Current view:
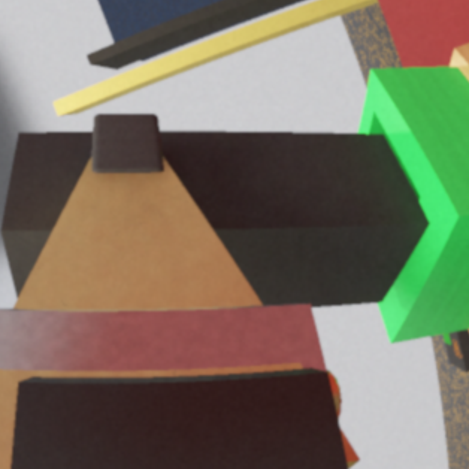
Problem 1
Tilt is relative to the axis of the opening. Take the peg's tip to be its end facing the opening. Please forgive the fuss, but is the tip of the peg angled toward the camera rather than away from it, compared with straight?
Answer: No
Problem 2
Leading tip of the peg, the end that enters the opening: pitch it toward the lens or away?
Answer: Toward the lens
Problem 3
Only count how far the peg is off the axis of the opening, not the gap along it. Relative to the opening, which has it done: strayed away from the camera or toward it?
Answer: toward
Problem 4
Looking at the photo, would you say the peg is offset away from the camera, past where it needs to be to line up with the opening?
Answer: No
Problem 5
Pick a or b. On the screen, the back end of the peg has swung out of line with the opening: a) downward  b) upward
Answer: b
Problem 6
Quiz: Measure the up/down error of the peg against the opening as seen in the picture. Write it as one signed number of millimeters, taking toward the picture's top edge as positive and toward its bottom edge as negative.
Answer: -5 mm
